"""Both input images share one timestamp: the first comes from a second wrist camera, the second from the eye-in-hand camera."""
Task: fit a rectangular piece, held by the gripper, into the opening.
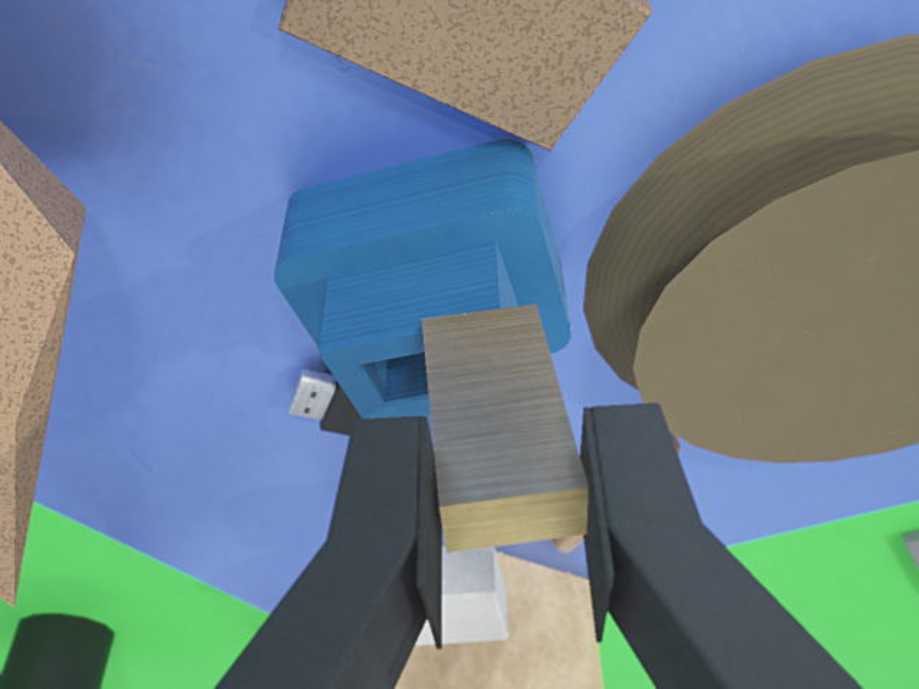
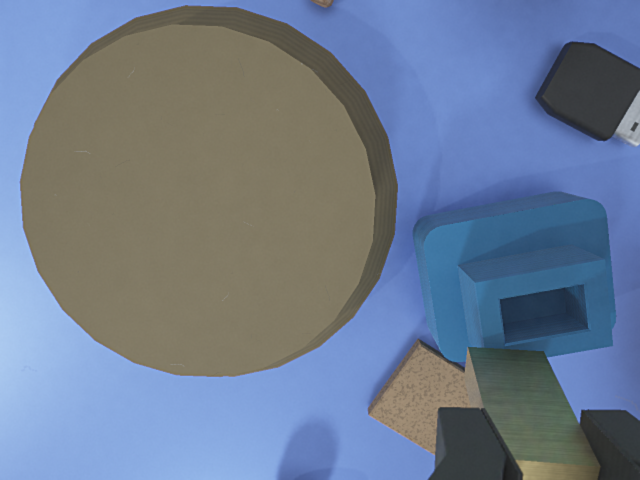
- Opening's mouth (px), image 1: (428, 375)
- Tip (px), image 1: (481, 334)
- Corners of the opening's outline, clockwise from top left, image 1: (360, 366), (476, 344), (493, 384), (384, 404)
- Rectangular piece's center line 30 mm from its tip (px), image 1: (505, 464)
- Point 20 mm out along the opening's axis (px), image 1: (426, 468)
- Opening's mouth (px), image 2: (545, 314)
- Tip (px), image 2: (503, 364)
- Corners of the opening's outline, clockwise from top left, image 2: (500, 299), (584, 284), (589, 329), (506, 344)
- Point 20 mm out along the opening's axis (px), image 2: (579, 343)
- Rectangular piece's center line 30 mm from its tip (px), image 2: (531, 445)
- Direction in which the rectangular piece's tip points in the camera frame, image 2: [0.10, -0.37, 0.92]
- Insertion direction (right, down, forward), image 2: [0.01, -0.19, 0.98]
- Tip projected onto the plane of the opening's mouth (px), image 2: (500, 361)
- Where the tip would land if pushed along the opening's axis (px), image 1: (480, 325)

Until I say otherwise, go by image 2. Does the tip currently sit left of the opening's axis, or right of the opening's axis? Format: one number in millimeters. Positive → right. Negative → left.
-10.8

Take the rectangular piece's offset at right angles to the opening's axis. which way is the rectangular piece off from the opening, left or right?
left

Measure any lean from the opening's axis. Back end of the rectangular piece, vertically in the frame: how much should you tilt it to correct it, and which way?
11°, up

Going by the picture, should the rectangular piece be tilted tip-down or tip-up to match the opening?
tip-down

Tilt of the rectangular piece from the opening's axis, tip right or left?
Right

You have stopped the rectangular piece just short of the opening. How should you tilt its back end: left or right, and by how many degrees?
Right, 6°

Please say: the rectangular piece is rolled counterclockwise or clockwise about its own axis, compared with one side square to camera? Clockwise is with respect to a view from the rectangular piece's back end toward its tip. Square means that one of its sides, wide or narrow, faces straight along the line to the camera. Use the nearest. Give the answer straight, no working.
Clockwise

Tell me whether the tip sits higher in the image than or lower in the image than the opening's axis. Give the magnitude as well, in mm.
Lower, 13.1 mm

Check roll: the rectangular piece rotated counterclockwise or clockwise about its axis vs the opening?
Clockwise

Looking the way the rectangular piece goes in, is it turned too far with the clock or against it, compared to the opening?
With it
